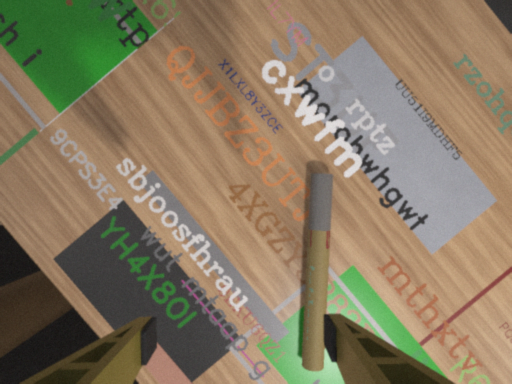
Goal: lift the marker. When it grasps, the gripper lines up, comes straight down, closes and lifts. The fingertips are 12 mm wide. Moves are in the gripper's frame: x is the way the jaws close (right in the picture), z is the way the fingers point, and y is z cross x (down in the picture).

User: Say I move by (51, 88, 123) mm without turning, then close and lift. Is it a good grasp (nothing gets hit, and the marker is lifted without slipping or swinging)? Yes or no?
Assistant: No

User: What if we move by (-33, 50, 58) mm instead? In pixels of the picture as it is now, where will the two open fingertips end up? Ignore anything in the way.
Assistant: (127, 380) and (243, 378)

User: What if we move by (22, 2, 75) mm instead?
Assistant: (229, 280) and (336, 279)

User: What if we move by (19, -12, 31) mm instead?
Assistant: (216, 277) and (351, 274)

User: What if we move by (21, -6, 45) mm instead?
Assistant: (223, 283) and (348, 281)

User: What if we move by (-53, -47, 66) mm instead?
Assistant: (92, 201) and (205, 200)

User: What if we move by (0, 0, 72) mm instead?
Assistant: (190, 280) and (299, 278)
